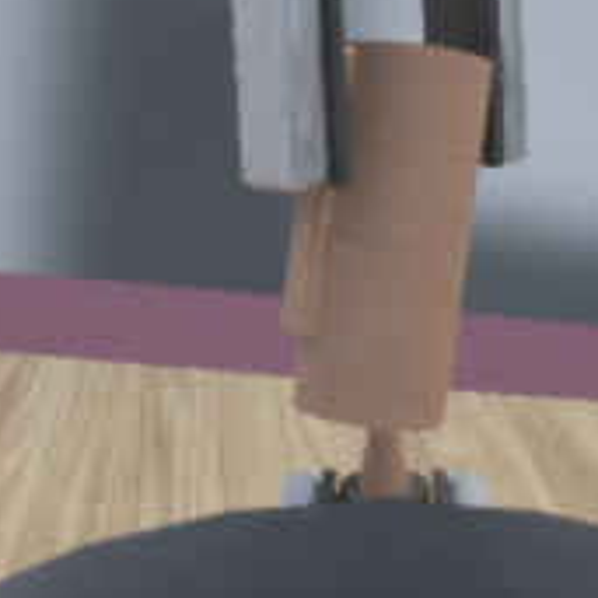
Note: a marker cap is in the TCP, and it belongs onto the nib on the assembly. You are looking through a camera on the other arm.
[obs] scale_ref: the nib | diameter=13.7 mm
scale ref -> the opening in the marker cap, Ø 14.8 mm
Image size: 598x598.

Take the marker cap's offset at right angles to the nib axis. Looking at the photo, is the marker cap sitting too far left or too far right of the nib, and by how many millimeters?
Too far left, 2.1 mm
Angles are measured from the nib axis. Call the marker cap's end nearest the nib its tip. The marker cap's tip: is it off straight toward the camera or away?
Toward, by 11°.
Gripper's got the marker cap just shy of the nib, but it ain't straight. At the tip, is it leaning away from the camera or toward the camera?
Toward
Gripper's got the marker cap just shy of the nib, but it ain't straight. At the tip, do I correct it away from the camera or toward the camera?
Away
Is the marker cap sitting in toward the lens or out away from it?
in
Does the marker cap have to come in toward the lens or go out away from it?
out
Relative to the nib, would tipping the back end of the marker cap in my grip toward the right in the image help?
No
